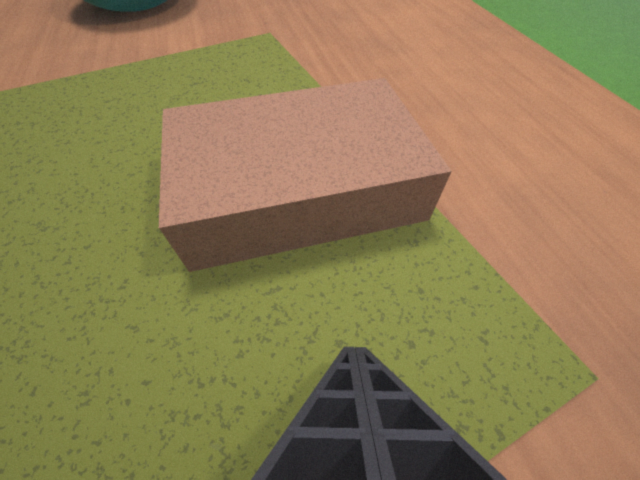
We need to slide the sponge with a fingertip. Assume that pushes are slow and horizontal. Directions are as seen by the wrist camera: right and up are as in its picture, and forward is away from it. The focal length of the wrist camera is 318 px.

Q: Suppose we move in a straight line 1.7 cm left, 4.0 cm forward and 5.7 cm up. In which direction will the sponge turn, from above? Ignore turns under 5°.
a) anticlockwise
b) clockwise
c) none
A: c

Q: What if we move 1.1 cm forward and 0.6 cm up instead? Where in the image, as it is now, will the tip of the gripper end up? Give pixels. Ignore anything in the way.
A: [350, 331]

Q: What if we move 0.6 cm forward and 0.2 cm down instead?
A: [351, 361]
